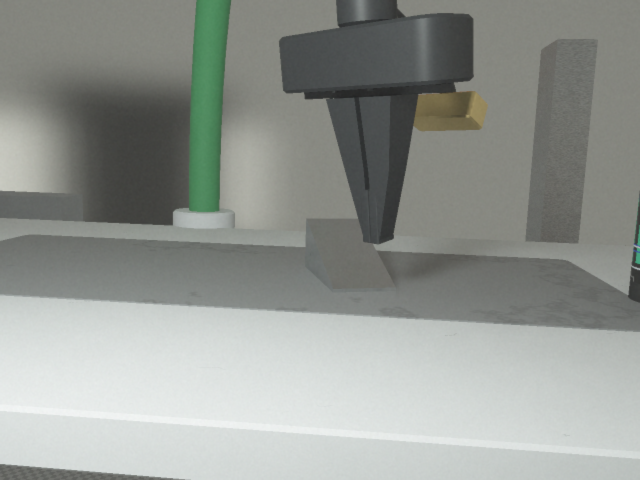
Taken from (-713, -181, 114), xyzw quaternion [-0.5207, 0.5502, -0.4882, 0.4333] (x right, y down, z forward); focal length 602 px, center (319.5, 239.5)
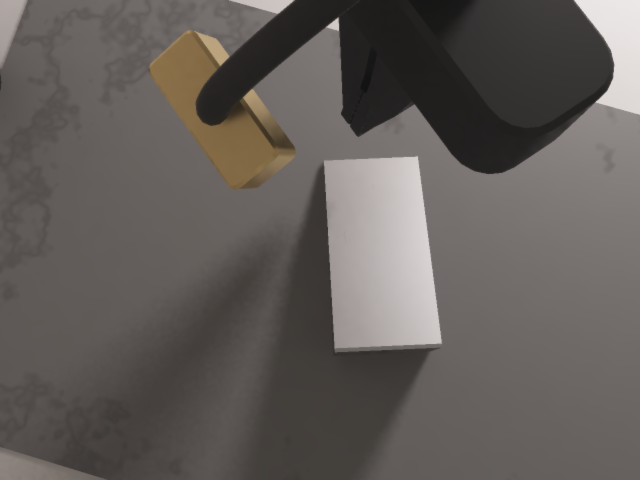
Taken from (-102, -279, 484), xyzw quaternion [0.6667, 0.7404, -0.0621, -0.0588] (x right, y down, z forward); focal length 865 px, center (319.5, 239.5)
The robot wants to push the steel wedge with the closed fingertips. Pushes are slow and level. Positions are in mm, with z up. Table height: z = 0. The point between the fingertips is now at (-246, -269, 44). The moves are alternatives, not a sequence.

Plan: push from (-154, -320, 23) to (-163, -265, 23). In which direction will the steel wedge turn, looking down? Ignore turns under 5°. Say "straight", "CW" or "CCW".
straight

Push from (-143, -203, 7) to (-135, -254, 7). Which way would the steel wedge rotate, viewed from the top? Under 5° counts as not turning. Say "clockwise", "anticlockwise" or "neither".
clockwise

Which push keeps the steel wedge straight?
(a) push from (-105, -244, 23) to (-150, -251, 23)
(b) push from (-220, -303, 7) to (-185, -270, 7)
(a)
